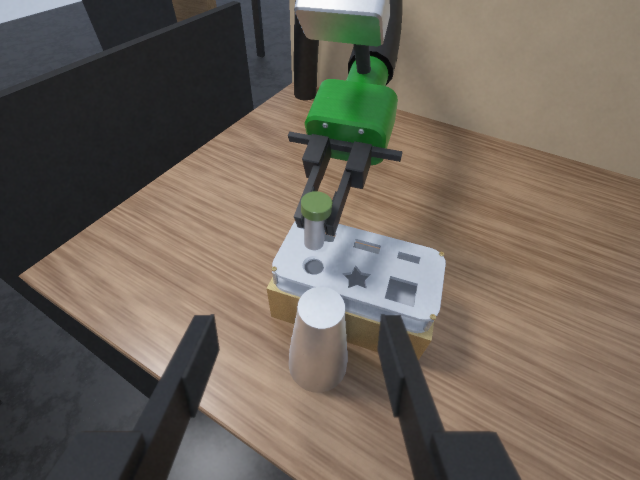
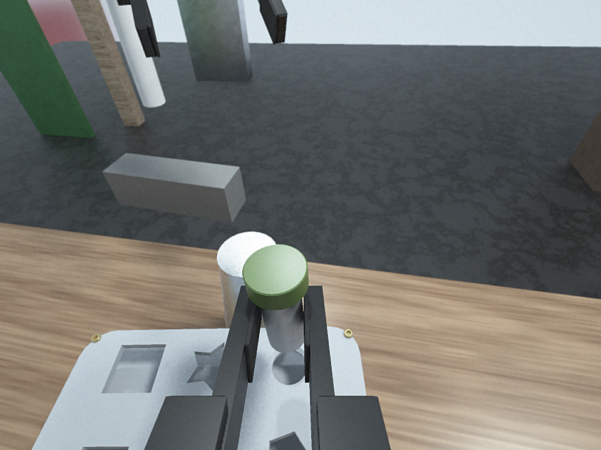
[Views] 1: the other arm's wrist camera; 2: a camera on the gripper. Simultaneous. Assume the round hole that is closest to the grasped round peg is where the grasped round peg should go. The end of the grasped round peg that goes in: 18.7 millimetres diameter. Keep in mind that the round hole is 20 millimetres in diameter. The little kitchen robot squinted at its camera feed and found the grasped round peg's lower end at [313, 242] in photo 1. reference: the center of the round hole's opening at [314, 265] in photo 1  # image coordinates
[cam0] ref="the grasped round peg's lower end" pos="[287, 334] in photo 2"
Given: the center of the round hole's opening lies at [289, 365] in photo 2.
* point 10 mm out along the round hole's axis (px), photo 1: [314, 259]
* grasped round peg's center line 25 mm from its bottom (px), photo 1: [315, 224]
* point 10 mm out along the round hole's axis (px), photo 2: [288, 357]
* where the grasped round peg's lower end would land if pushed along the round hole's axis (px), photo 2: [290, 365]
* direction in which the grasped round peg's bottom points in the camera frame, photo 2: [0.07, 0.74, 0.67]
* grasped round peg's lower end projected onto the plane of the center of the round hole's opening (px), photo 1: [313, 265]
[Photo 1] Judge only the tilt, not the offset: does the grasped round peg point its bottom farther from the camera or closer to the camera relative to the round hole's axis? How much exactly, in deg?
1° farther
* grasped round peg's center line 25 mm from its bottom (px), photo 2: [281, 306]
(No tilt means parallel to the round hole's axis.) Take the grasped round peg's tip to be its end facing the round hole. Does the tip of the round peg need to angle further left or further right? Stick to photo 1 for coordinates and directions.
Further right
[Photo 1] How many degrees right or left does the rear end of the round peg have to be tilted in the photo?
2° left.
